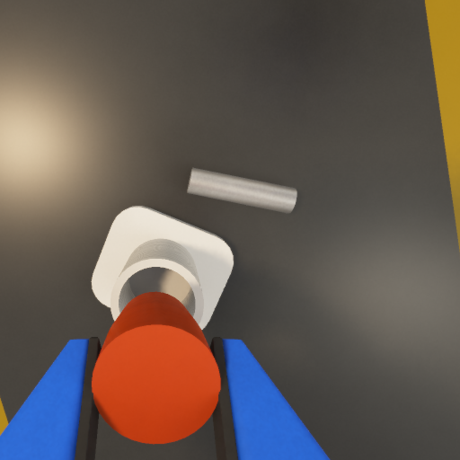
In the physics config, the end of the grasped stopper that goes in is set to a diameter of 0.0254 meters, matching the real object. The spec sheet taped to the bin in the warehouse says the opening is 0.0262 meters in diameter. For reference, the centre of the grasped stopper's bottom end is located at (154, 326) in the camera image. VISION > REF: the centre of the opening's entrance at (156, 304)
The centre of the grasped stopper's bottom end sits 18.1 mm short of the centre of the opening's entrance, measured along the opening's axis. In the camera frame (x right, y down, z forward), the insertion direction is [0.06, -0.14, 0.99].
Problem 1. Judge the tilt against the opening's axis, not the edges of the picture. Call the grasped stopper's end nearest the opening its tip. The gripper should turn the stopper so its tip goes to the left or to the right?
So the tip goes to the right.

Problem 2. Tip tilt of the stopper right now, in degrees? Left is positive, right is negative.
+3.5°
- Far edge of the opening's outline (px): (152, 340)
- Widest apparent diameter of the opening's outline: 77 px
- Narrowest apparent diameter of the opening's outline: 73 px
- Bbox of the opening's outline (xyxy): [118, 266, 195, 340]
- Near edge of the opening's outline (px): (161, 267)
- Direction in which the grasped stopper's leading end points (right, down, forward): [0.00, -0.15, 0.99]
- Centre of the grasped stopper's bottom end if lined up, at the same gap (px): (153, 325)
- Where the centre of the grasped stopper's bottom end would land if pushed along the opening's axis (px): (157, 304)
